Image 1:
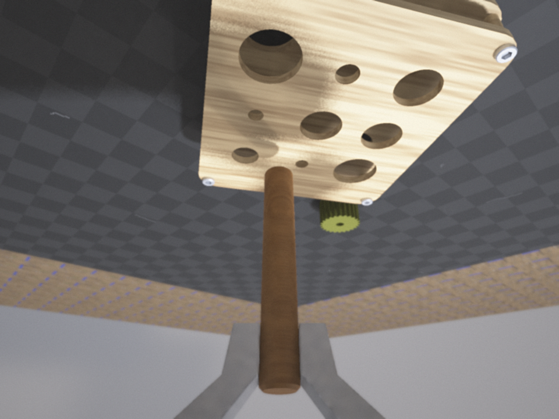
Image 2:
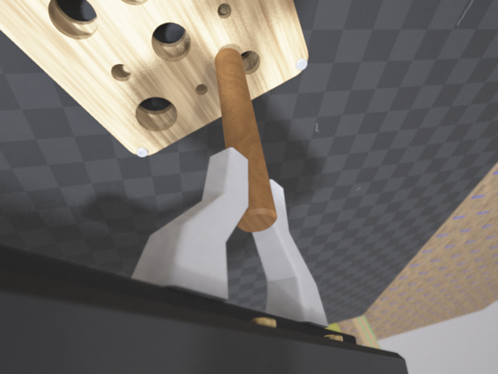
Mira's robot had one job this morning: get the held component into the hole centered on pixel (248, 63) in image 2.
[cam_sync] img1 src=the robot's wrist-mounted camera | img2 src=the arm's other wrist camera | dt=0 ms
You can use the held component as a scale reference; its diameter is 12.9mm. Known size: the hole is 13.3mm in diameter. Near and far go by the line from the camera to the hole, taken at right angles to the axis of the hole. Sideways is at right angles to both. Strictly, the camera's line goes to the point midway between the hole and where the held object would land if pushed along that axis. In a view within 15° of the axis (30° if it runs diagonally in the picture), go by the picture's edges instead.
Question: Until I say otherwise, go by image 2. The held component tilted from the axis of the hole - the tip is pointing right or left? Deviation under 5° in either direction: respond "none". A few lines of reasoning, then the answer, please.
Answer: Tip at (228, 59)
50 mm back along its center line: (240, 132)
If it were straight, that would be at (257, 120)
The difference has a component of 20.8 px left
At about 2.68 px/mm, that's 20.8 / 2.68 = 7.8 mm
Its back end leans asin(7.8 / 50) = 9° that way, so its tip points right
Answer: Right
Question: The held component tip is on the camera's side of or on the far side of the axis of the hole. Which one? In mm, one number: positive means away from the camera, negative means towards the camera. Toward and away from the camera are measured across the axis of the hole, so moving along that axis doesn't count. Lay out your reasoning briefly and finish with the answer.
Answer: Image 2: tip at (228, 59), hole at (248, 63)
Image 1: tip at (278, 174), hole at (245, 155)
Let g be the gap along the axis, d the offset away from image 2's camera, and s the offset to the right in image 2
s ≈ -8.1 mm
In image 2 it looks -6.4 mm out along the axis: 0.5 g + 0.87 d + 0.04 s = -6.4
In image 1 it looks 7.2 mm out along the axis: 0.8 g - 0.05 d + 0.59 s = 7.2
Solving: g = 14.0 mm, d = -15.0 mm
Answer: -15.0
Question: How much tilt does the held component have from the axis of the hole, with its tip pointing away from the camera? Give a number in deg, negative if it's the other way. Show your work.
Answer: Tip at (228, 59)
50 mm back along its center line: (240, 132)
If it were straight, that would be at (257, 120)
The difference has a component of 2.9 px away from the camera
At about 2.1 px/mm, that's 2.9 / 2.1 = 1.4 mm
Its back end leans asin(1.4 / 50) = 2° that way, so its tip points towards the camera
Answer: -2
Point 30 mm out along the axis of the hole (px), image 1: (242, 209)
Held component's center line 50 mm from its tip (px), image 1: (279, 272)
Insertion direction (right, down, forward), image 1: [0.00, -0.88, 0.47]
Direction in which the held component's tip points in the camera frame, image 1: [0.00, -0.80, 0.60]
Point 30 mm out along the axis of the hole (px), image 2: (265, 92)
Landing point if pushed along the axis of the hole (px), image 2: (221, 47)
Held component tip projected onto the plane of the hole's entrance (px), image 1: (278, 149)
